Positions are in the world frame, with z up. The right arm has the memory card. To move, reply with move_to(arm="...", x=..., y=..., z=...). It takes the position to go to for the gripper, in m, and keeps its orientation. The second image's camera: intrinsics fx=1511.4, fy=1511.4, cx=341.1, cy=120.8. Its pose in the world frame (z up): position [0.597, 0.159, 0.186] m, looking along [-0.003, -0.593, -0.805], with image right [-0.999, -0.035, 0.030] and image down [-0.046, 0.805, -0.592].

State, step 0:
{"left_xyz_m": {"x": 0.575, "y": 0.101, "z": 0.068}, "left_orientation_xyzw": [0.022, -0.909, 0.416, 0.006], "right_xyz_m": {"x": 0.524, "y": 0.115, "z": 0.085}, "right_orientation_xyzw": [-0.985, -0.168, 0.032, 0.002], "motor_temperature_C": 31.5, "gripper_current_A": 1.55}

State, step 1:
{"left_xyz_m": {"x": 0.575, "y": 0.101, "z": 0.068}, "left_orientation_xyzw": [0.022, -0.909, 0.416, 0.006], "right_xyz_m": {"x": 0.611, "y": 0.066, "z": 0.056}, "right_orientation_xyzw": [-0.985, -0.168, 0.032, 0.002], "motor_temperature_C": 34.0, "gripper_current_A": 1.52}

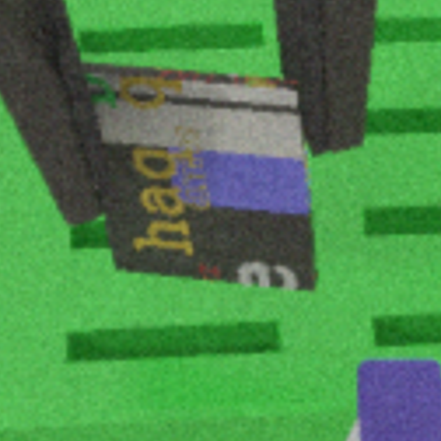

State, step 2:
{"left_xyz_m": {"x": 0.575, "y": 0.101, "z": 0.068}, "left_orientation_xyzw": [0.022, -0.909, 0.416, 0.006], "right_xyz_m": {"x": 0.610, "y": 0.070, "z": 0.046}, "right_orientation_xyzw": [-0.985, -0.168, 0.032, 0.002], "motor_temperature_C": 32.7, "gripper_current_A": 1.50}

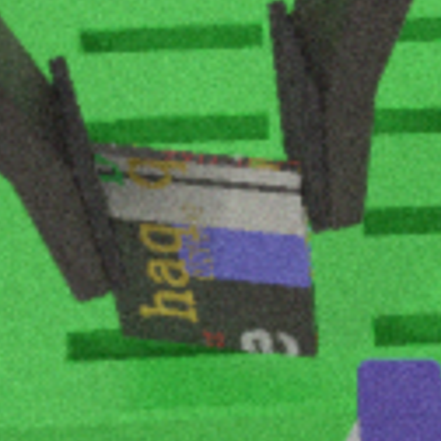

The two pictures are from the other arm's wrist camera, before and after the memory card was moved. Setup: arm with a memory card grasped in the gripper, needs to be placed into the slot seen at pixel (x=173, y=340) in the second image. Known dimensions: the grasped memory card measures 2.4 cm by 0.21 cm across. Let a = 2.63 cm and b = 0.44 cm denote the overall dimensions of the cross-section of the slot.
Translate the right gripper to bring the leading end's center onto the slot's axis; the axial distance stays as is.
move_to(arm="right", x=0.616, y=0.068, z=0.046)
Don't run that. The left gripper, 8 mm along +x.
move_to(arm="left", x=0.583, y=0.101, z=0.068)
